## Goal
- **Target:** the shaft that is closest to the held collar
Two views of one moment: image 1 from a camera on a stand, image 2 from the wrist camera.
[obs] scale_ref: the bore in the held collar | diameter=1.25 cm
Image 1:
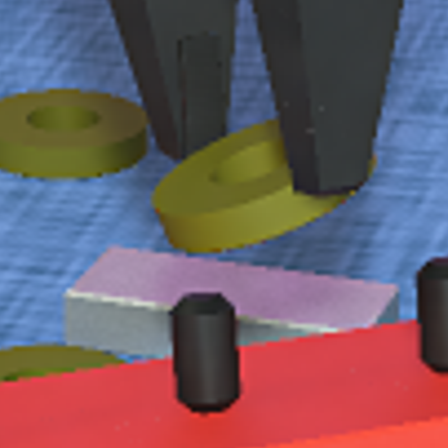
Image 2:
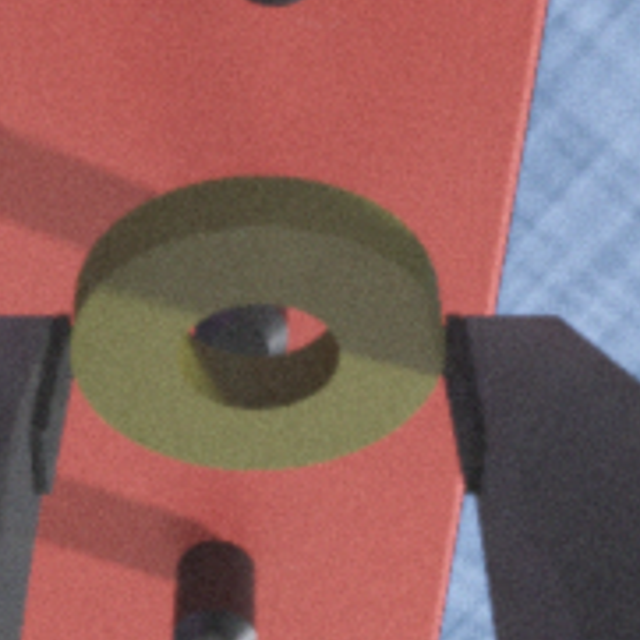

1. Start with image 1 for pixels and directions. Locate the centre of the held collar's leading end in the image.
x=271, y=199
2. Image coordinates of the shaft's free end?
x=201, y=295
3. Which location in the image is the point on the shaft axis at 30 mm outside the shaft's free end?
x=184, y=63
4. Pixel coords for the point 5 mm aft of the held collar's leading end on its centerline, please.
x=258, y=165
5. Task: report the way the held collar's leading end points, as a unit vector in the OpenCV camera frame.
[0.37, 0.87, 0.32]
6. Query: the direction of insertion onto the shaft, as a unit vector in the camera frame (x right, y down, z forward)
[0.08, 0.98, 0.19]
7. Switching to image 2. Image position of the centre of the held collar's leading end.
x=257, y=304
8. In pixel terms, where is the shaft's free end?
x=240, y=347
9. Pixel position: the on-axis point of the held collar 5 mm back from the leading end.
x=258, y=353
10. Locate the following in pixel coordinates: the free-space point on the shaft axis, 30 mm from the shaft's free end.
x=236, y=553
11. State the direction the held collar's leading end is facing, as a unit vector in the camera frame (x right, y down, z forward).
[-0.02, -0.75, 0.66]
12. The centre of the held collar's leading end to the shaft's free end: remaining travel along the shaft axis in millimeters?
11.2 mm
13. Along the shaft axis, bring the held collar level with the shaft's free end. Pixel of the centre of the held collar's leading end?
x=257, y=242
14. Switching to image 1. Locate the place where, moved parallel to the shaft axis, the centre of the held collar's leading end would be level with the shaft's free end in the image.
x=277, y=285
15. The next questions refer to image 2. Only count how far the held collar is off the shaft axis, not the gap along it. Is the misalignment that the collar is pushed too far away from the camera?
No
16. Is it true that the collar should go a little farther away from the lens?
Yes
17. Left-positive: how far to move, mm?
1.3 mm
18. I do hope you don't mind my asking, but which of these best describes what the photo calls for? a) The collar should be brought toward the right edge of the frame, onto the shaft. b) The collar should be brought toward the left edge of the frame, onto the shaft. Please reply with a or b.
b
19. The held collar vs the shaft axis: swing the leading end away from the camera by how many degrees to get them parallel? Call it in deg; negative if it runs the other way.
19.6
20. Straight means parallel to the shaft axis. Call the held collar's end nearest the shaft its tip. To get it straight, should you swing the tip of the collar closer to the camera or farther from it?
farther
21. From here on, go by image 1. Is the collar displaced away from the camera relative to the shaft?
Yes
